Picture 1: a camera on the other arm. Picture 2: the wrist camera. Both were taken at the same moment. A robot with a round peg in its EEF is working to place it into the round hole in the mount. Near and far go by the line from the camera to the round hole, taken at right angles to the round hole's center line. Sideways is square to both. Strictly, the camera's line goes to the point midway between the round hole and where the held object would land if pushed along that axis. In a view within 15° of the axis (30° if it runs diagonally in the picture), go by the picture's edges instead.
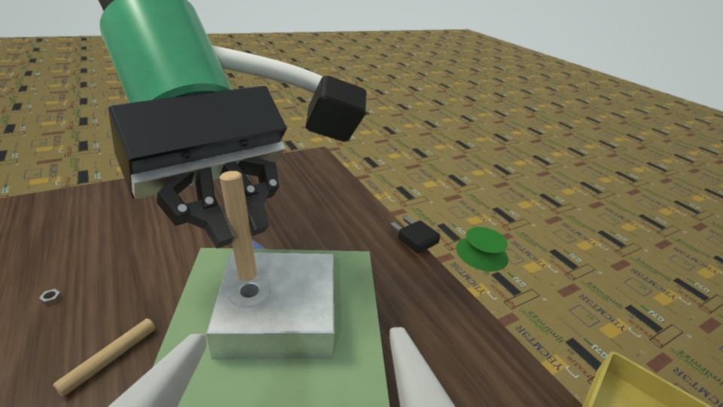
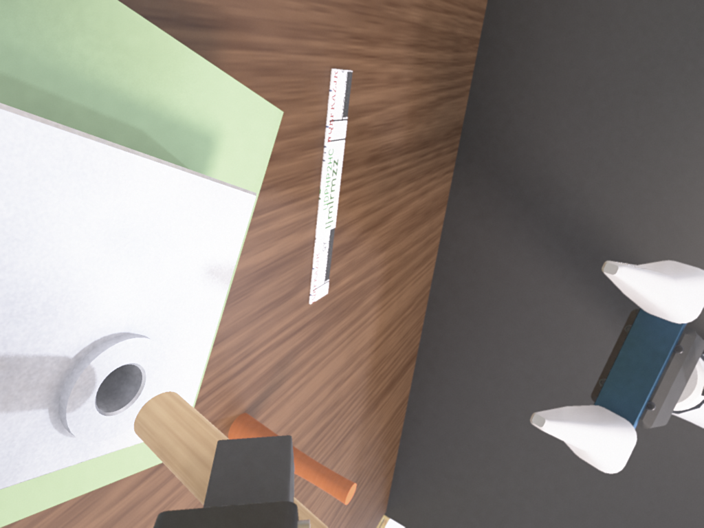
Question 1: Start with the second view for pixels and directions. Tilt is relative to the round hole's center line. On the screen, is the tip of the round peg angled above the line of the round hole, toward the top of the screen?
Yes

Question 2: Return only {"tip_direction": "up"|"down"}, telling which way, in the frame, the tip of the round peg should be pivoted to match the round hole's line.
{"tip_direction": "down"}

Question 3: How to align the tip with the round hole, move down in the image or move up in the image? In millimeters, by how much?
0 mm
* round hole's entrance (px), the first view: x=249, y=289
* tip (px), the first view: x=247, y=276
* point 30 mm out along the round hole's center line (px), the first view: x=246, y=255
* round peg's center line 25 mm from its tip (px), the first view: x=242, y=243
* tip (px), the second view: x=156, y=412
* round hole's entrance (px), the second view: x=121, y=389
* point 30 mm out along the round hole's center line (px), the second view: x=211, y=446
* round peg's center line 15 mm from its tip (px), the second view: x=195, y=449
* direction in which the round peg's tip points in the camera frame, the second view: [-0.77, -0.37, 0.51]
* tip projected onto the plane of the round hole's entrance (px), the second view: x=121, y=389
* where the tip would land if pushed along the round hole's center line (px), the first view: x=249, y=289
